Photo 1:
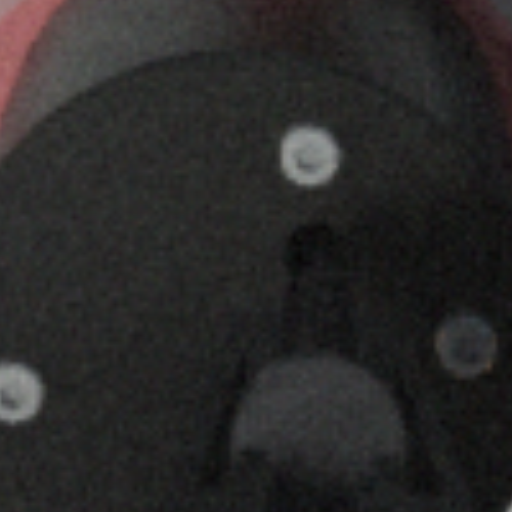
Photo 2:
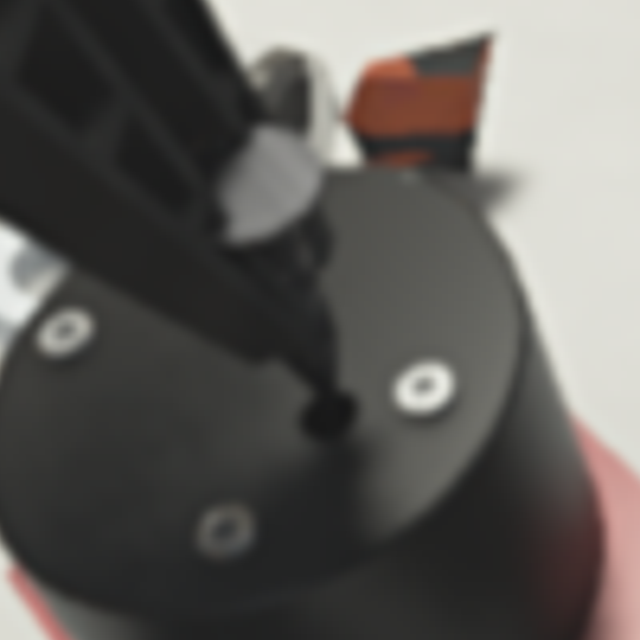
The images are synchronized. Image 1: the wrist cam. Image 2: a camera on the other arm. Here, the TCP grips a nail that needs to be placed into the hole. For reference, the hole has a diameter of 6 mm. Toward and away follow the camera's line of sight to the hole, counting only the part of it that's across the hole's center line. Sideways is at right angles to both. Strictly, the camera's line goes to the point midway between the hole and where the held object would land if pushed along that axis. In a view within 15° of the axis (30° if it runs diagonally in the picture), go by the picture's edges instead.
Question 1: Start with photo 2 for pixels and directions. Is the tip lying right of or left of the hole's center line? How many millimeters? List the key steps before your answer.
Tip at (332, 406), hole at (329, 414)
Gap along the axis ≈ 1.1 mm
Pushed straight in, it lands at (336, 414)
Its miss has a component of 6.8 px right
Scale that way ≈ 11.12 px/mm
Offset = 6.8 / 11.12 = 0.6 mm
Answer: right, 0.6 mm
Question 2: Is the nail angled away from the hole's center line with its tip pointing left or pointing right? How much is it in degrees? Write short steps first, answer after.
Tip at (332, 406)
20 mm back along its center line: (274, 254)
If it were straight, that would be at (257, 256)
The difference has a component of 15.2 px right
At about 12.12 px/mm, that's 15.2 / 12.12 = 1.3 mm
Its rear end leans asin(1.3 / 20) = 4° that way, so its tip points left
Answer: left, 4°
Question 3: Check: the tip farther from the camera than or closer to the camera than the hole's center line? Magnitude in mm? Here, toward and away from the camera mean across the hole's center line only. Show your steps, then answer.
Photo 2: tip at (332, 406), hole at (329, 414)
Photo 1: tip at (318, 254), hole at (317, 255)
Let g be the gap along the axis, d the offset away from photo 2's camera, and s the offset to the right in photo 2
s ≈ 0.6 mm
In photo 2 it looks 0.5 mm out along the axis: 0.69 g + 0.72 d = 0.5
In photo 1 it looks 0.1 mm across the axis (right is positive): -0.89 d - 0.46 s = 0.1
Solving: g = 1.2 mm, d = -0.4 mm
Answer: closer, 0.4 mm
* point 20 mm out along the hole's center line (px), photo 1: (317, 400)
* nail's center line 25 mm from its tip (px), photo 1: (318, 419)
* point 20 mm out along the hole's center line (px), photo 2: (254, 265)
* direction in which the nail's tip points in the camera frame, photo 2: [0.20, 0.64, 0.75]
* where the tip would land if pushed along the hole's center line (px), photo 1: (318, 246)
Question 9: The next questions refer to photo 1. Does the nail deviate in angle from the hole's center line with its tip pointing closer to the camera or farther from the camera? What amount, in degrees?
farther, 4°
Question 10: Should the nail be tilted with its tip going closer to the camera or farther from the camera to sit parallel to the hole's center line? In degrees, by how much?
closer, 4°
